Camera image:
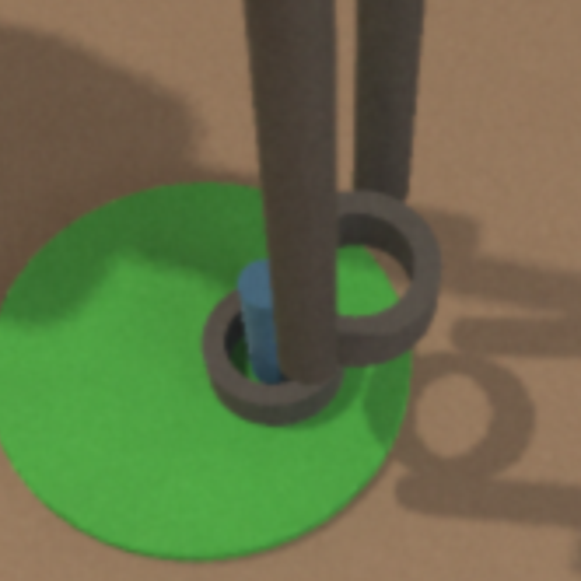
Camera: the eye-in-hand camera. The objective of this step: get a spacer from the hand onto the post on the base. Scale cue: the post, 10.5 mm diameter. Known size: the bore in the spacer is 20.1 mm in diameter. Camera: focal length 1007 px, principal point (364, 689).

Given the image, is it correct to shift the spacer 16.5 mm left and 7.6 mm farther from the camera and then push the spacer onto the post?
Yes. It's already straight, so go ahead.
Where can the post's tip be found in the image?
(265, 283)
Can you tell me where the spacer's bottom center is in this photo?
(356, 294)
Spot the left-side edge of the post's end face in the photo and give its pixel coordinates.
(238, 284)
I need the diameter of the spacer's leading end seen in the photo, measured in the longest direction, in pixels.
163 px
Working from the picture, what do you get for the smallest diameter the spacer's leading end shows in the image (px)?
143 px
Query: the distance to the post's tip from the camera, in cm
20.4 cm
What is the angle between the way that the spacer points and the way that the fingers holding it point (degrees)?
4°
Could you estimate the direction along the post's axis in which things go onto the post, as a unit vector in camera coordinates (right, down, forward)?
[-0.01, 0.26, 0.97]
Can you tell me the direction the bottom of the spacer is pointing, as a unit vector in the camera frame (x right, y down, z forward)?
[0.00, 0.23, 0.97]
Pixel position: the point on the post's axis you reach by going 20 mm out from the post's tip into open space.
(256, 206)
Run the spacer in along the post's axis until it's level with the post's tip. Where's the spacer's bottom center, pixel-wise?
(356, 314)
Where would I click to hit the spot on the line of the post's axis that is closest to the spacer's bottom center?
(263, 263)
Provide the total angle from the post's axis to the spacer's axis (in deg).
2°
